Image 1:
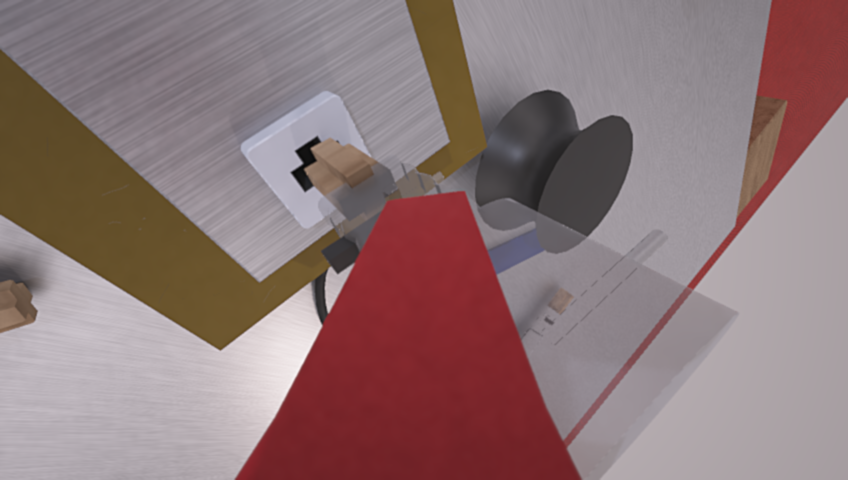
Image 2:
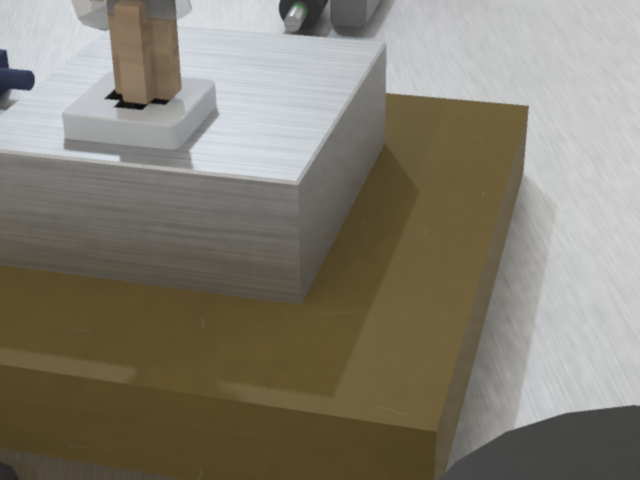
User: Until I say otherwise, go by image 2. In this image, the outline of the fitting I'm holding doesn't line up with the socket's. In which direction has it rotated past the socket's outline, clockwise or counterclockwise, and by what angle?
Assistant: Clockwise, 4°.

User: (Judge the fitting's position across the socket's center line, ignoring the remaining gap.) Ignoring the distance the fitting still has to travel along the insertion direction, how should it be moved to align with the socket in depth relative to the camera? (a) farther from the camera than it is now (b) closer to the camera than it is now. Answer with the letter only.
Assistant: a

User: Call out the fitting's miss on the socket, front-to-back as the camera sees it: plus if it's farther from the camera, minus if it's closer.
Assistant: -1.4 mm

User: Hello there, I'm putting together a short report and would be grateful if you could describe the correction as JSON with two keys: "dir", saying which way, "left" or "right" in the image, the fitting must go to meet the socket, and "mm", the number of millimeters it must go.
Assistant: {"dir": "left", "mm": 2.0}

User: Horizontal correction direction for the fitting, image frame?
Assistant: left

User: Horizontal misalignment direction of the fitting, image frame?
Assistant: right

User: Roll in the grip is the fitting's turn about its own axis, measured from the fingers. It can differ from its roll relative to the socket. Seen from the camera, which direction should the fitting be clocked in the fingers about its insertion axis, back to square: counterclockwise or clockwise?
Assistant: clockwise
